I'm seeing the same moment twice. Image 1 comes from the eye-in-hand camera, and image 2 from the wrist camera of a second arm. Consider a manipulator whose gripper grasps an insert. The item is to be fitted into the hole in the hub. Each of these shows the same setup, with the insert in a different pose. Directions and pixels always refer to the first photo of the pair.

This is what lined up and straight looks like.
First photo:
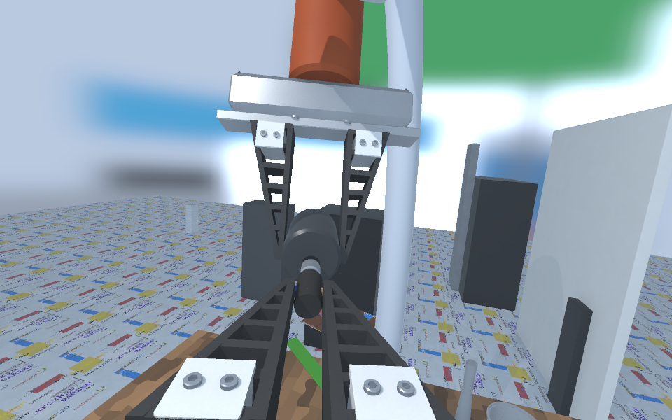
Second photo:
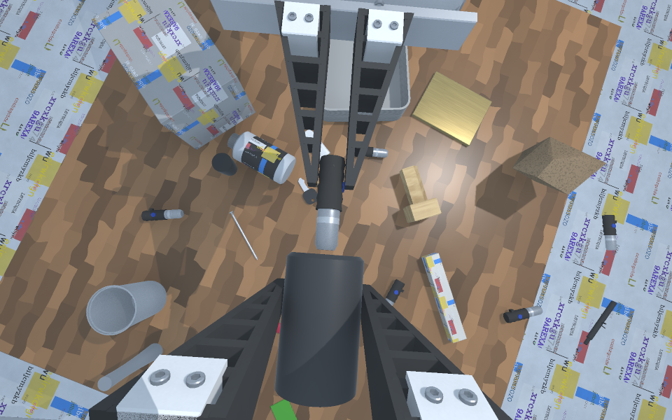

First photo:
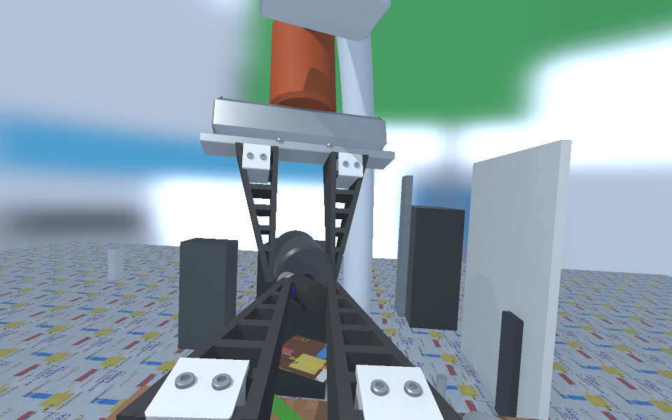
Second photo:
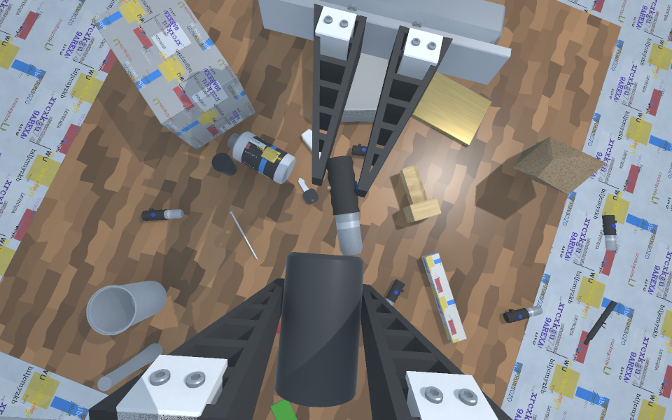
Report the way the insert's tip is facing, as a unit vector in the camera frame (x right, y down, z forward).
[-0.45, 0.04, 0.89]

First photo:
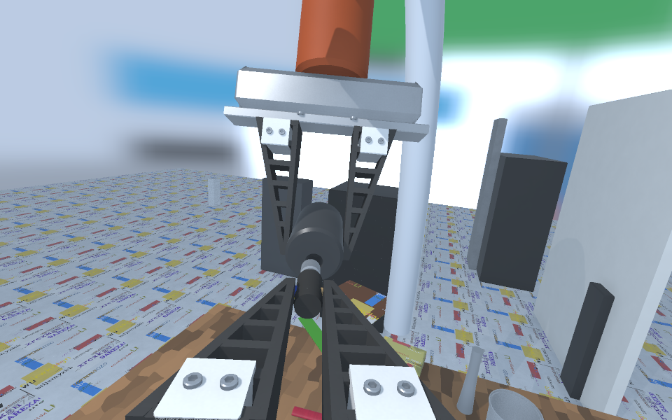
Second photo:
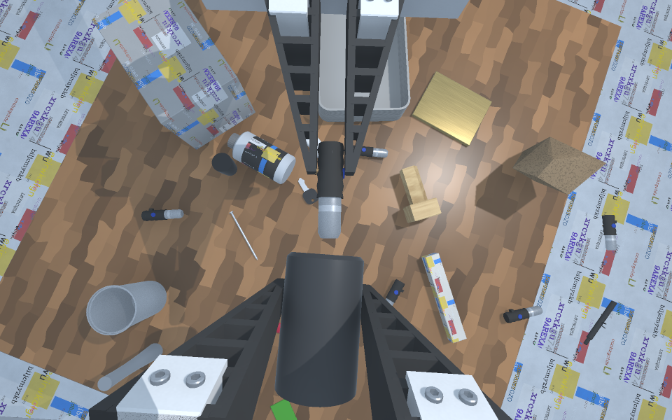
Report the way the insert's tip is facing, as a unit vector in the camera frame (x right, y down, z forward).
[-0.05, -0.21, 0.98]

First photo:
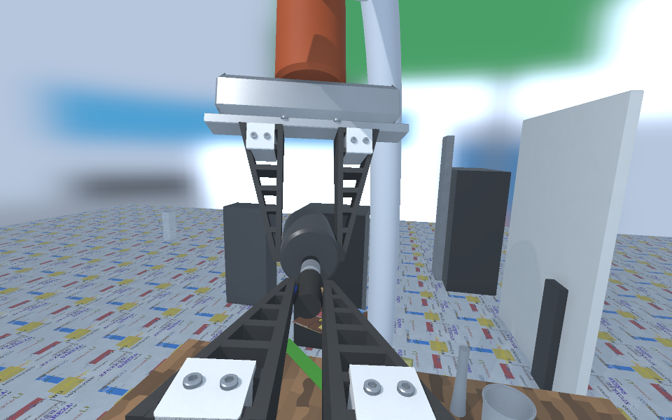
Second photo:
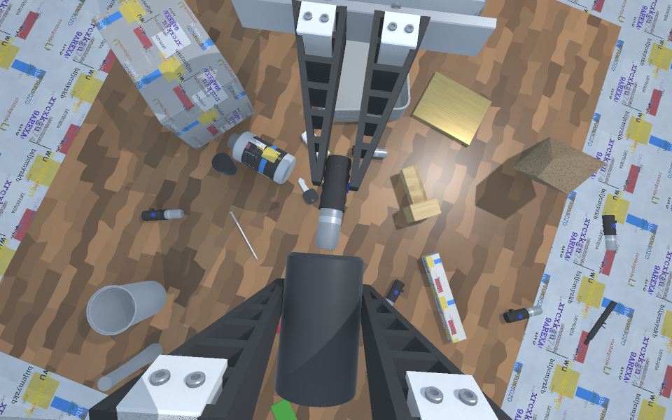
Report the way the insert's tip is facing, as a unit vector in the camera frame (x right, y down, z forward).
[-0.05, -0.21, 0.98]

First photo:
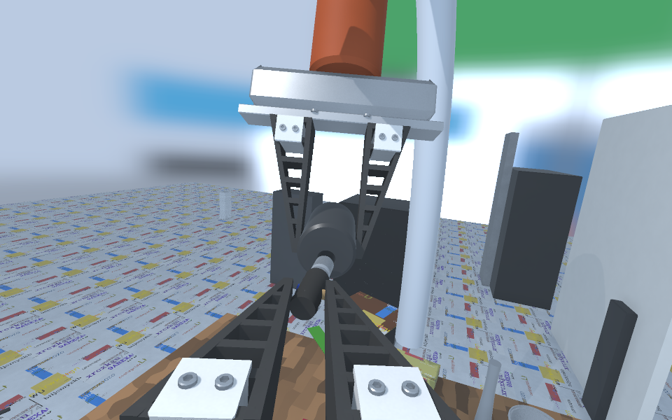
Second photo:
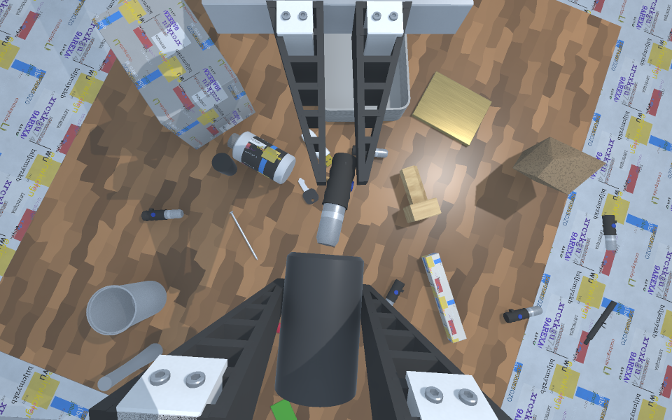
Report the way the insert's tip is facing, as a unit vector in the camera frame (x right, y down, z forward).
[0.19, -0.29, 0.94]
